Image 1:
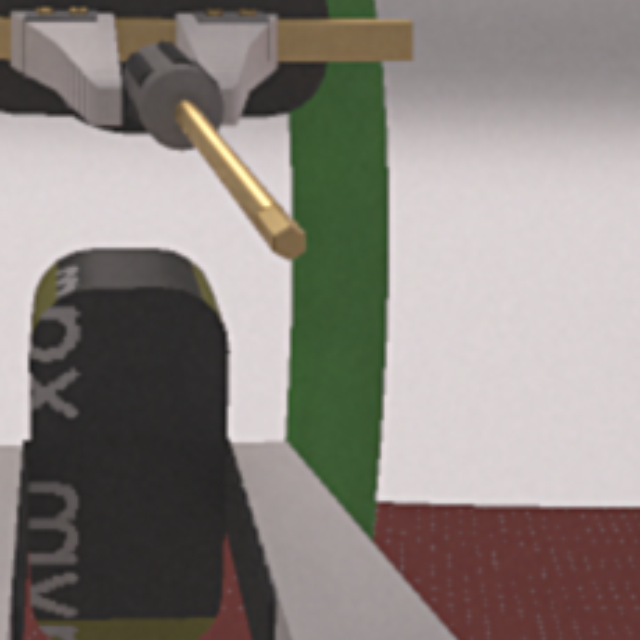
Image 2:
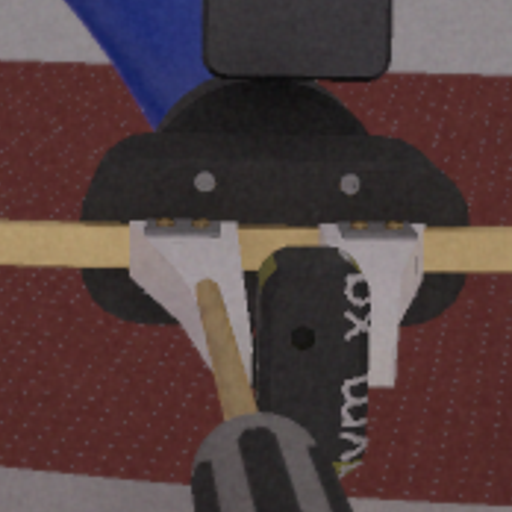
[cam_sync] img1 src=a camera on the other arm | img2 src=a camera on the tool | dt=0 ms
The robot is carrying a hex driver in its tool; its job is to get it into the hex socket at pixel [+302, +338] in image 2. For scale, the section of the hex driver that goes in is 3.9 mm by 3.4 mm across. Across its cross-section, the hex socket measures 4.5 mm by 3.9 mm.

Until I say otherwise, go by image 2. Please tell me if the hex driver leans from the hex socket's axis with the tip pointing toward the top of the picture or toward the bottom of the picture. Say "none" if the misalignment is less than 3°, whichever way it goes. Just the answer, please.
none
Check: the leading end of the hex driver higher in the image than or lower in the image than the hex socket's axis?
Higher
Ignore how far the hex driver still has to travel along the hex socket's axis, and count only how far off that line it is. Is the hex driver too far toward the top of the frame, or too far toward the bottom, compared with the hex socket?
Too far toward the top
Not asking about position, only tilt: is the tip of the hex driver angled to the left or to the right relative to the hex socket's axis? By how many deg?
Left, 3°
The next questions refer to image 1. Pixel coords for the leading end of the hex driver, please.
[289, 243]
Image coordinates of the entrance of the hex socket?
[143, 359]
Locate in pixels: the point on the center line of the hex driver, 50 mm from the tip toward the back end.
[218, 154]
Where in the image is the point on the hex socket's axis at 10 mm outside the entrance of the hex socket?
[138, 329]
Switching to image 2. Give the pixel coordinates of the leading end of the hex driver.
[206, 289]
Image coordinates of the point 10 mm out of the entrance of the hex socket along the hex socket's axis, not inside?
[307, 353]
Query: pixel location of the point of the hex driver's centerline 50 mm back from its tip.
[230, 376]
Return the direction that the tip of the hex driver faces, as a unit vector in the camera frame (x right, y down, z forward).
[-0.10, -0.03, 0.99]
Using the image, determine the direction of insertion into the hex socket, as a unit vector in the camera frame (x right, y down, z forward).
[-0.06, -0.03, 1.00]
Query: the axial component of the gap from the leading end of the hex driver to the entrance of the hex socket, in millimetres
8.2 mm
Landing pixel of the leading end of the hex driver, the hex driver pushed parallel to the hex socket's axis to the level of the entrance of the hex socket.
[206, 278]
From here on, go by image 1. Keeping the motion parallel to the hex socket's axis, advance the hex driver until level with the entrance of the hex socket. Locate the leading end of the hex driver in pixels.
[301, 264]
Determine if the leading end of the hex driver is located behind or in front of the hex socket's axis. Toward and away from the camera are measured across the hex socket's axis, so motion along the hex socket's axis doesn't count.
In front
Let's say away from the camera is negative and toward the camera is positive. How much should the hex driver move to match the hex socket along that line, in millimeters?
-4.0 mm
